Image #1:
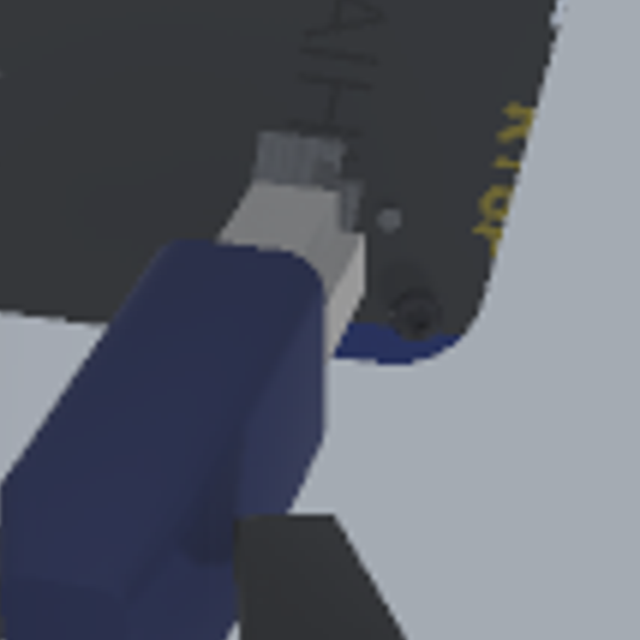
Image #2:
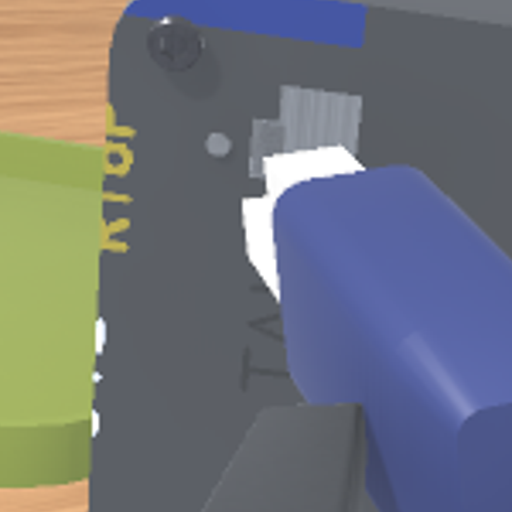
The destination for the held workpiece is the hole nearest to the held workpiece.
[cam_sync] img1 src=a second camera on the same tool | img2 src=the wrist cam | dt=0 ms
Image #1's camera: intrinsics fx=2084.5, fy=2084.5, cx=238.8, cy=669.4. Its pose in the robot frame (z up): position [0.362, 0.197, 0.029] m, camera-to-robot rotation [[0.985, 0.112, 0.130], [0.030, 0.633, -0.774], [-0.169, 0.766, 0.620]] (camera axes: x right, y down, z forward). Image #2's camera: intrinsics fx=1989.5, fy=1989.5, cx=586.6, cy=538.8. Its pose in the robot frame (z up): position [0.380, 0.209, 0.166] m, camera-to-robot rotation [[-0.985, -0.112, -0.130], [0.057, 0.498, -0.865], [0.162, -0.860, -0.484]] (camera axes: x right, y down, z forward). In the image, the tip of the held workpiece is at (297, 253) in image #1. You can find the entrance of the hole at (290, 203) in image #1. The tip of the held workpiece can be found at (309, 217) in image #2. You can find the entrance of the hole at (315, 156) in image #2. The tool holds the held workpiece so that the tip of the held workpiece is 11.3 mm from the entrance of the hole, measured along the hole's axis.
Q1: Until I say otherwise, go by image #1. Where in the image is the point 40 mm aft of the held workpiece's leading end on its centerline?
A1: (130, 544)
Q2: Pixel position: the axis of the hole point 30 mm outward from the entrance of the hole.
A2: (310, 394)
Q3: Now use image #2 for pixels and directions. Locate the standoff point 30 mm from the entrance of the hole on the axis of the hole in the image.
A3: (291, 289)
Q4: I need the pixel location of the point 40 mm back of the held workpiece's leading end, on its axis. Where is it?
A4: (462, 407)
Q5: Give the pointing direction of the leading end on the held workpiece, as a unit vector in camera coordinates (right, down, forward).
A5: [-0.37, -0.45, 0.81]
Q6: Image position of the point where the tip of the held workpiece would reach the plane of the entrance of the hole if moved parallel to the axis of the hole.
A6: (317, 171)
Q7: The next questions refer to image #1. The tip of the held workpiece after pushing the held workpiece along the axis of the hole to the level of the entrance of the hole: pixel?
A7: (289, 187)
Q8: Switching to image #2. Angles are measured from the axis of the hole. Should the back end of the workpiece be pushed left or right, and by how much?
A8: Left, 18°
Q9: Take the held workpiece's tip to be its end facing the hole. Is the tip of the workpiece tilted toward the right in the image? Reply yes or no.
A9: no
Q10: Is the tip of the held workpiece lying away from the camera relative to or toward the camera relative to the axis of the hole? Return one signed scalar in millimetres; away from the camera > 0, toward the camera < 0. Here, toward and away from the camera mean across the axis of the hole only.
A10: 1.3
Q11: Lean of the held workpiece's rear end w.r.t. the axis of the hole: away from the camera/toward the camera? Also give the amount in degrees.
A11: toward, 5 degrees
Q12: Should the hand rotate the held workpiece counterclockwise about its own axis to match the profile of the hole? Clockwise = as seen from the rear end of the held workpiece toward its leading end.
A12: no
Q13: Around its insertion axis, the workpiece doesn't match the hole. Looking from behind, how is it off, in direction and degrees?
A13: Counter-clockwise by 11°
